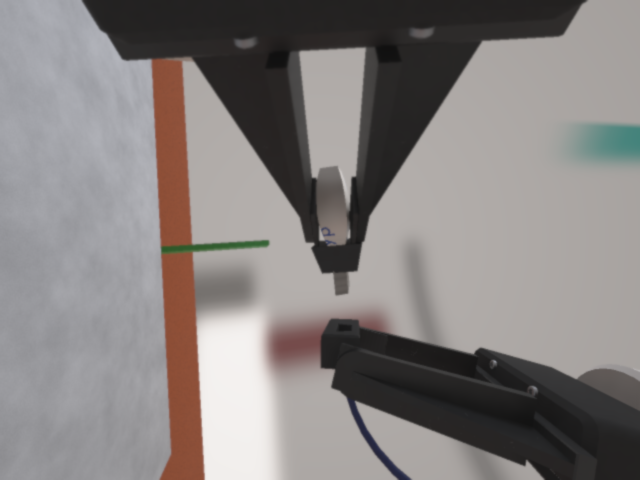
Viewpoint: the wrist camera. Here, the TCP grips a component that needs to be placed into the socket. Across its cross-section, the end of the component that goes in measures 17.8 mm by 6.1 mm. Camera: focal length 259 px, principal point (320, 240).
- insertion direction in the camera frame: [-0.01, 0.99, -0.11]
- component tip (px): (343, 289)
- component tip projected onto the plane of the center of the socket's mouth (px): (343, 332)
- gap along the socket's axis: 21.2 mm
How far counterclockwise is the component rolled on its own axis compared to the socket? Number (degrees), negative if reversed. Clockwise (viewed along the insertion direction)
-2
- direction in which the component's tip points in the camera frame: [0.11, 0.99, 0.12]
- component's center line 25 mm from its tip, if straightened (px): (343, 241)
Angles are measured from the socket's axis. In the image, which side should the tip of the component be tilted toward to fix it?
Left
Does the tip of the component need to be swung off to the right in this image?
No.
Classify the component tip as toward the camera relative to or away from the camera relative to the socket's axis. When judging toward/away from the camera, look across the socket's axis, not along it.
toward
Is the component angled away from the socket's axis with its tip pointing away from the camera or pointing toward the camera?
away
